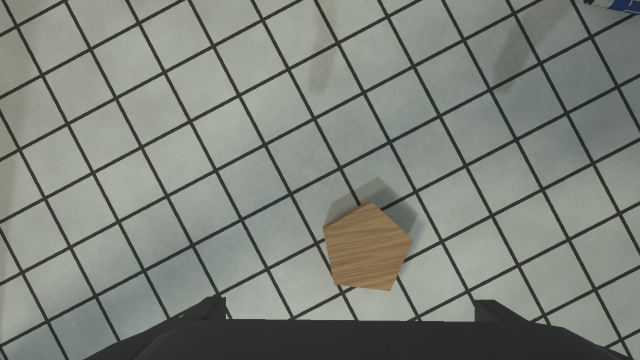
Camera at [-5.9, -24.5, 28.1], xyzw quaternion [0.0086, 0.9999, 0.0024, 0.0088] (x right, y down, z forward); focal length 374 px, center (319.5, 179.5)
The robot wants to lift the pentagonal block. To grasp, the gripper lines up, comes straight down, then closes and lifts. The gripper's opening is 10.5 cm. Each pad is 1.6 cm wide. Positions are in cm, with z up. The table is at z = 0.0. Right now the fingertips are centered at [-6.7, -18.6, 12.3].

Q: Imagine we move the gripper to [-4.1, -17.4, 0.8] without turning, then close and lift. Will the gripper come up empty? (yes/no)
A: yes

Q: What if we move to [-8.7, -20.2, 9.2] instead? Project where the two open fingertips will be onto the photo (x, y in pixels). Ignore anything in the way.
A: [280, 260] and [489, 262]

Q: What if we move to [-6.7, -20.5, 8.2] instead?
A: [245, 251] and [443, 253]

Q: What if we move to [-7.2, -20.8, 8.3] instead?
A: [254, 245] and [453, 246]
